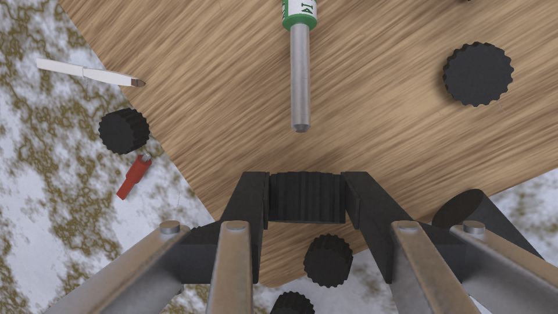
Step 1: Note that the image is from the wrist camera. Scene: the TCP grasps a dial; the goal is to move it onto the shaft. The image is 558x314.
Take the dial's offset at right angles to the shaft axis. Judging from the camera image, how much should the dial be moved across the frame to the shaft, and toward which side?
2.0 mm toward the left
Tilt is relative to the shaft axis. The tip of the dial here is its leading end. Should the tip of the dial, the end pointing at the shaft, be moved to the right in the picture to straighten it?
No
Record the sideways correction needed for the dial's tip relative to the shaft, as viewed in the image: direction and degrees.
Left, 2°
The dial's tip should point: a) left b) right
a
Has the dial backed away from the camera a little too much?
Yes
